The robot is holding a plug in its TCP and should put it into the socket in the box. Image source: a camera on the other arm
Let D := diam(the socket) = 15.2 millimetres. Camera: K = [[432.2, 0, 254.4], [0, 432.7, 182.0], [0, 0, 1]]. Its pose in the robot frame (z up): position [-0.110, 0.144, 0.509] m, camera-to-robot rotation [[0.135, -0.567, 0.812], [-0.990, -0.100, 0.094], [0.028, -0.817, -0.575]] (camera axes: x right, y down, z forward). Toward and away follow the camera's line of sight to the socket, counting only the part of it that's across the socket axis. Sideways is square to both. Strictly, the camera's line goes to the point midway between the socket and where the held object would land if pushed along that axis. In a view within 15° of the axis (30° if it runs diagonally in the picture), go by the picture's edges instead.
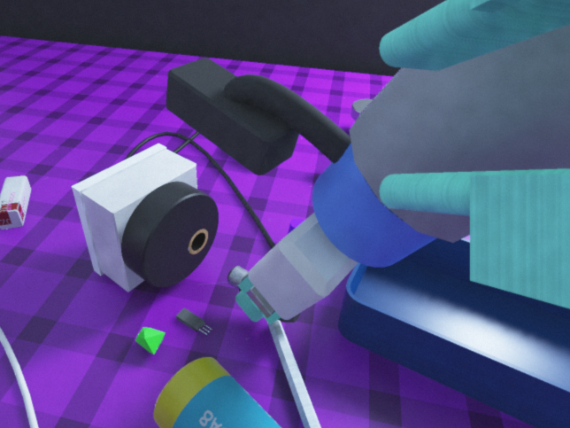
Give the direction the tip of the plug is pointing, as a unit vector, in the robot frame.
[0.44, 0.90, 0.06]
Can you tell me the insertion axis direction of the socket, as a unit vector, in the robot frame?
[0.51, 0.86, 0.00]
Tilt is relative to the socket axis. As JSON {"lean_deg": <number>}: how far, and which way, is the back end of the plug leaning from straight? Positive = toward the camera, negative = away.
{"lean_deg": -6}
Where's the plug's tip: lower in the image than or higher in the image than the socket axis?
Lower
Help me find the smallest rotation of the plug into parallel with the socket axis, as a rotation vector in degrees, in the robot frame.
[-3, 2, -5]
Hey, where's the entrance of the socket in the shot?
x=198, y=241
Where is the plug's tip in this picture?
x=231, y=273
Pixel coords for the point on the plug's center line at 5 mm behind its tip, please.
x=237, y=276
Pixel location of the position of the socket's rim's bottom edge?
x=193, y=250
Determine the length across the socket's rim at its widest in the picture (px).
20
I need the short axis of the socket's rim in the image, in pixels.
11
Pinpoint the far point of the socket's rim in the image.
x=202, y=244
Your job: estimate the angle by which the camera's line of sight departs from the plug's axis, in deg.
69
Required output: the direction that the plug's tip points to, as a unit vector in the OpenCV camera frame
[-0.83, -0.39, 0.41]
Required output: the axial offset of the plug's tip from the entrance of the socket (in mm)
36
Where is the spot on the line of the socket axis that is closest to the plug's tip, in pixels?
x=235, y=264
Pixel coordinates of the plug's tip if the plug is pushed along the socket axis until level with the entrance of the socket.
x=195, y=250
